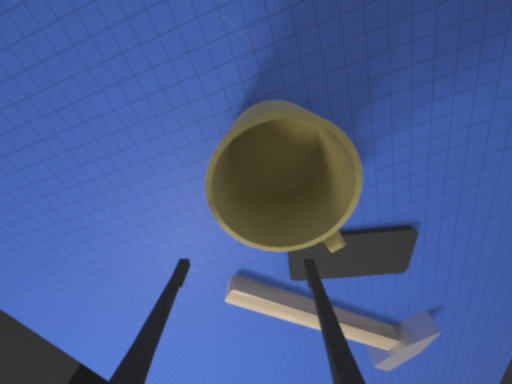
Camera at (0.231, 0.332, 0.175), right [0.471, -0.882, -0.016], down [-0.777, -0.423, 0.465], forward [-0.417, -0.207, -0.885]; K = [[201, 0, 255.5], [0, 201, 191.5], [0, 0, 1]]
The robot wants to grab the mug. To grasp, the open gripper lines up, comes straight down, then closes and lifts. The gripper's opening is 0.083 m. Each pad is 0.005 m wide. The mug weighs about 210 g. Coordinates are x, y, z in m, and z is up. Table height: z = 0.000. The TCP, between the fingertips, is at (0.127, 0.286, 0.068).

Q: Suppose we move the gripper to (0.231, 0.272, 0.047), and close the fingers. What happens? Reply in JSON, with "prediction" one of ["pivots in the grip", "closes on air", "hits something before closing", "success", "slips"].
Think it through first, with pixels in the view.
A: Open fingertips: (278, 138) and (412, 137)
Their height above the table: 0.047 m
Way in: clear.
The fingers overlap it by 0.029 m from their tips.
Width at the pads: 0.007 m
Once gripped, the pads press on it about 10° from head-on.
Weight: about 210 g
Center of mass: (281, 170), 0.041 m horizontally from the middle of where it's gripped
The pads can hold that.
Answer: {"prediction": "success"}

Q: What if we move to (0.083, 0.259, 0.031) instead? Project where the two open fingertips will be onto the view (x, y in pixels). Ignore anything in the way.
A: (212, 270) and (294, 270)

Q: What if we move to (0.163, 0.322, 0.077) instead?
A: (148, 213) and (291, 213)
